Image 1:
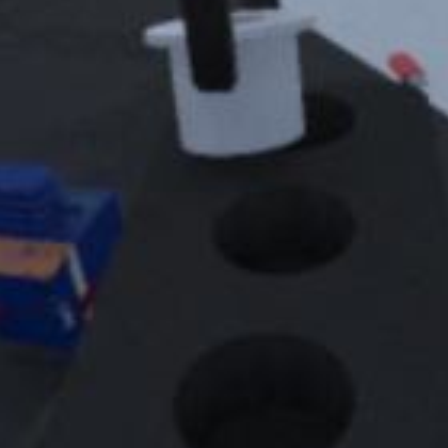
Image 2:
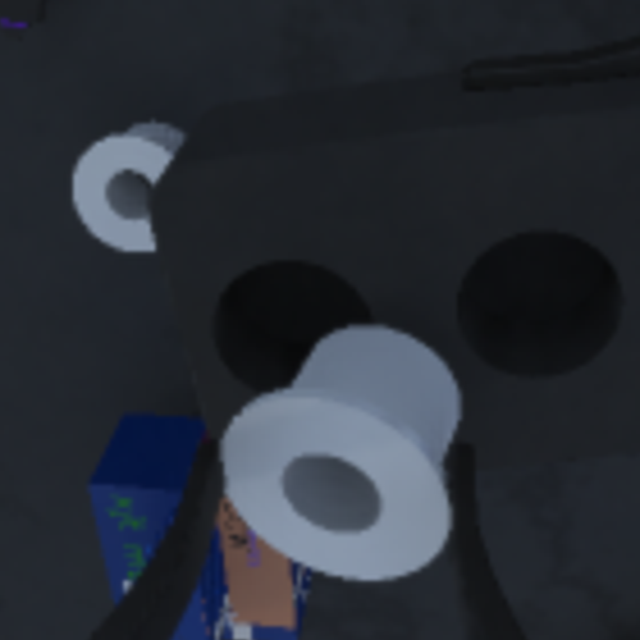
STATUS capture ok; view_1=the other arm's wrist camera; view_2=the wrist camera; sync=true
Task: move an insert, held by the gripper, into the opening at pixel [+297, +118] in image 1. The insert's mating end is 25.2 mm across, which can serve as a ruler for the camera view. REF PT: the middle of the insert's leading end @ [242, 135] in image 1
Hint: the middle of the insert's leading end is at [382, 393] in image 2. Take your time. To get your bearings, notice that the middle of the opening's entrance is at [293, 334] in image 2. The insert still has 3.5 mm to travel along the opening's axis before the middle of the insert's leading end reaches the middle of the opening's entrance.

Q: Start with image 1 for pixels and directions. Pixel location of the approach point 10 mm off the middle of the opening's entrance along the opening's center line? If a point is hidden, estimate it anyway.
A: [295, 78]
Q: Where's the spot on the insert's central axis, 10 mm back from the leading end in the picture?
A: [237, 88]
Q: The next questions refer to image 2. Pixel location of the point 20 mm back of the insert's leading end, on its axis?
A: [339, 477]
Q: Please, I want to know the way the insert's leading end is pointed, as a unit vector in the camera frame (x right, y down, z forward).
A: [0.28, -0.54, 0.80]
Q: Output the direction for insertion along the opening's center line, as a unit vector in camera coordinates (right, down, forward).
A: [0.02, -0.49, 0.87]
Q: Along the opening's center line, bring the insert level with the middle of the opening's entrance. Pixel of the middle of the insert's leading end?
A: [383, 381]
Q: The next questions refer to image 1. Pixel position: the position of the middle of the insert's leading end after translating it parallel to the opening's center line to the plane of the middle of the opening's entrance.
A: [244, 150]
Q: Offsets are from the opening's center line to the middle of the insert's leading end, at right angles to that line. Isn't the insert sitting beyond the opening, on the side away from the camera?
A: No
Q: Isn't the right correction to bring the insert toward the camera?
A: No
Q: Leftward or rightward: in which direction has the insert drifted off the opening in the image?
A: Leftward
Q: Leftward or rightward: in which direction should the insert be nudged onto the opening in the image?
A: Rightward
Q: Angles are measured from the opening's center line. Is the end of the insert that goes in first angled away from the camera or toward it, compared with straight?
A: toward
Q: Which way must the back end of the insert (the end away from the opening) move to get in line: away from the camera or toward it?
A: Toward it
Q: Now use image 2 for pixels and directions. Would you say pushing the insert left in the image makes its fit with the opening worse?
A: No
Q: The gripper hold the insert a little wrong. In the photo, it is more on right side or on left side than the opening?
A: Right side
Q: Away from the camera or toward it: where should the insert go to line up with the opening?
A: Toward it
